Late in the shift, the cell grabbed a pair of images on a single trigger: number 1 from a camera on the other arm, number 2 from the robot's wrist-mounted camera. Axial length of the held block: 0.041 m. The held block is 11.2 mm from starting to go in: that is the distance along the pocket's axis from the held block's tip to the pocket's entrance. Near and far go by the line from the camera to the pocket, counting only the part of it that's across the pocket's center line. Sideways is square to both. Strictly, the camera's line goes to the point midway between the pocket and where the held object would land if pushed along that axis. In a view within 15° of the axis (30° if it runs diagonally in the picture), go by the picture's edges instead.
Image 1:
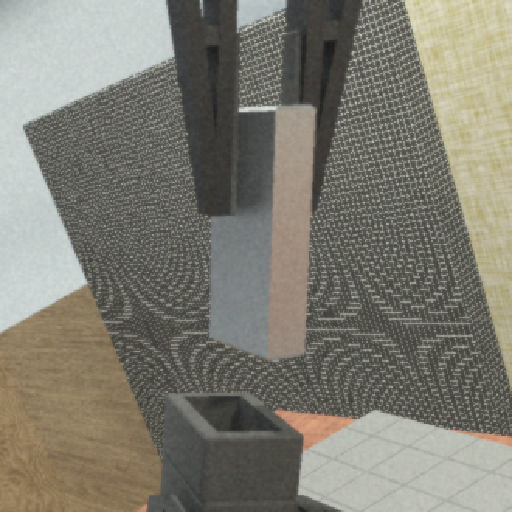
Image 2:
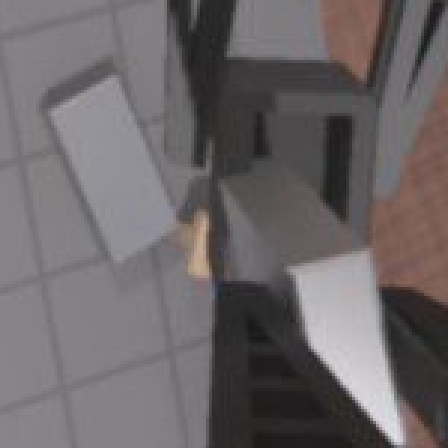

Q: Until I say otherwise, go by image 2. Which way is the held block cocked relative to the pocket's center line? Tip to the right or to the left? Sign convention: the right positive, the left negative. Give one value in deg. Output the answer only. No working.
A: -4.0
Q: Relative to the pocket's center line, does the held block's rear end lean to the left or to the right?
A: right
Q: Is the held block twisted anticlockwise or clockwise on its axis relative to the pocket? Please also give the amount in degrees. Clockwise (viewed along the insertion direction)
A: 15.2° anticlockwise
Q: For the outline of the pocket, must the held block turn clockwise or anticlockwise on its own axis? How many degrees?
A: 15.2° clockwise
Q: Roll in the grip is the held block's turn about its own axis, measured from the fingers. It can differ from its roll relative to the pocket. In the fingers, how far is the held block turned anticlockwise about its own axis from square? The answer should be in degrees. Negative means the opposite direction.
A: 15.2
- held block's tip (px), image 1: (254, 347)
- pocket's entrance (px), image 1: (229, 412)
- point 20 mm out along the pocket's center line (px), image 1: (238, 301)
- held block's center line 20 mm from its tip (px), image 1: (258, 234)
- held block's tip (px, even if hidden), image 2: (268, 249)
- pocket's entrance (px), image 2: (298, 206)
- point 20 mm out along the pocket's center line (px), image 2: (322, 250)
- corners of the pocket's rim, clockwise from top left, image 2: (255, 111), (354, 115), (341, 299), (244, 294)
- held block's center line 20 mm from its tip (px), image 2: (303, 296)
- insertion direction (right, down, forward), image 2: [0.06, -0.17, 0.98]
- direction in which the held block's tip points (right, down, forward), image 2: [-0.01, -0.14, 0.99]
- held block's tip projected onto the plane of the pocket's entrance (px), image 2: (258, 224)
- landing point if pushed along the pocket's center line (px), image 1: (250, 408)
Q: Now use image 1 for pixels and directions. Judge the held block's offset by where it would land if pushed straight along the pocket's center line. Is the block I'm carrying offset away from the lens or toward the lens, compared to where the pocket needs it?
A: It's offset away from the lens.
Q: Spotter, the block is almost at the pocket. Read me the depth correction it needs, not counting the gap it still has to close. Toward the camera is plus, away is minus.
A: +4 mm
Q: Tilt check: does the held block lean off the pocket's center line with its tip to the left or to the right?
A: right
